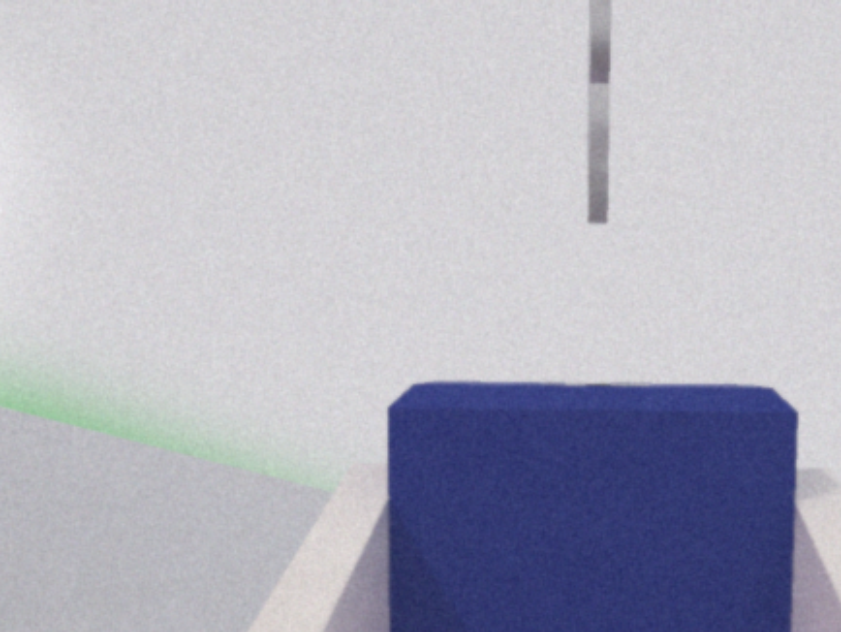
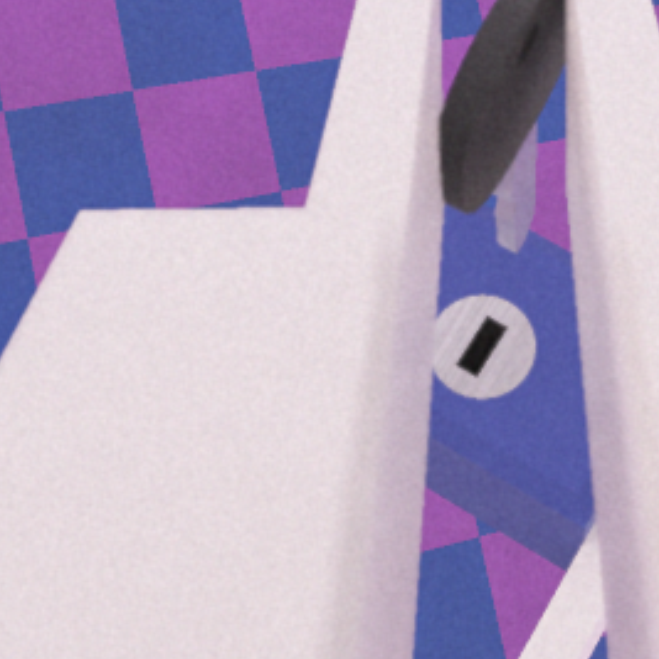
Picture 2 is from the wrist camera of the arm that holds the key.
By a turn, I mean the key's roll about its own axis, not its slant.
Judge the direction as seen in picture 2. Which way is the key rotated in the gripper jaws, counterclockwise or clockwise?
clockwise
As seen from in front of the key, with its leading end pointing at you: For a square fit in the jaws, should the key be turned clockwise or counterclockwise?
clockwise
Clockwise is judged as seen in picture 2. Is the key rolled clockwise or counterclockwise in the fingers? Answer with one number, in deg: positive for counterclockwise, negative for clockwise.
-28
